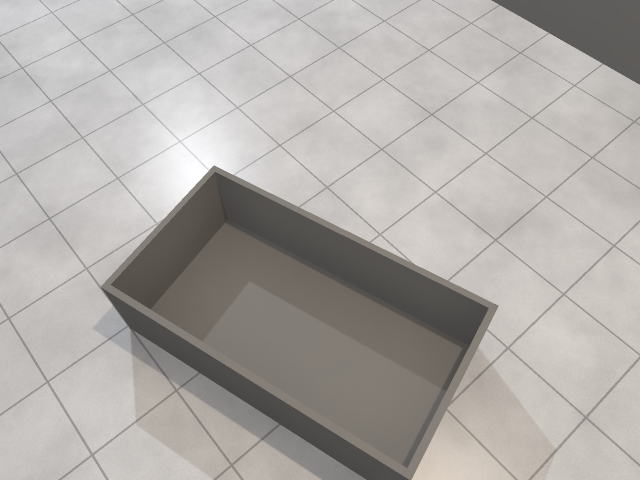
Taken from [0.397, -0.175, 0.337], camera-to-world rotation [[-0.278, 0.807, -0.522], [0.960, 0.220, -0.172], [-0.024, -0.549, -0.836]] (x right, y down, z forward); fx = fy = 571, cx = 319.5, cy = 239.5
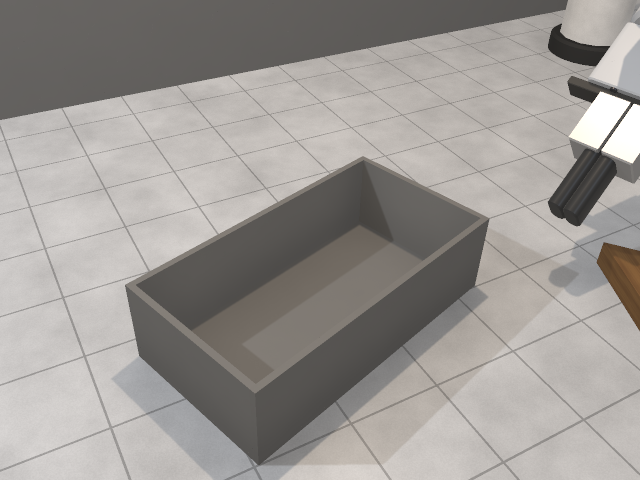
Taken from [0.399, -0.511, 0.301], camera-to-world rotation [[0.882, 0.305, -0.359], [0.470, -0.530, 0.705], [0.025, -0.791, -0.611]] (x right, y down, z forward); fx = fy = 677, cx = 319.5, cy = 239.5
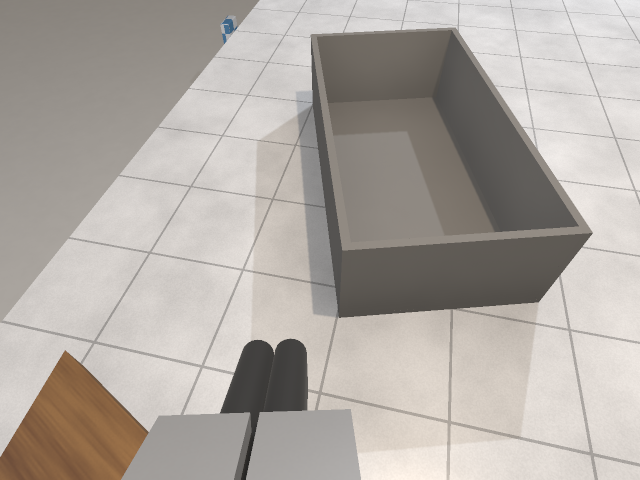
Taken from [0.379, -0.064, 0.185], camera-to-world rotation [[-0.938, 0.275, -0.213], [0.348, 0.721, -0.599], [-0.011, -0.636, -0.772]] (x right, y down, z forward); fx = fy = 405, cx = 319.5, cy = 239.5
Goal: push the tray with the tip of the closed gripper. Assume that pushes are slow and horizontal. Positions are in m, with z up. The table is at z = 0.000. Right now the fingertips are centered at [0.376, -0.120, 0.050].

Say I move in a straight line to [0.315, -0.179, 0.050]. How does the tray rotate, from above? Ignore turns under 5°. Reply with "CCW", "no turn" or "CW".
no turn

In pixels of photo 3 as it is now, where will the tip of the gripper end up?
[366, 206]

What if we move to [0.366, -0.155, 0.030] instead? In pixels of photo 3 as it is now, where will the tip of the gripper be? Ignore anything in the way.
[280, 306]

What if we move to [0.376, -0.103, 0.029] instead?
[295, 435]

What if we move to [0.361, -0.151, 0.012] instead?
[295, 329]

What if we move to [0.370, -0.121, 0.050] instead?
[292, 361]
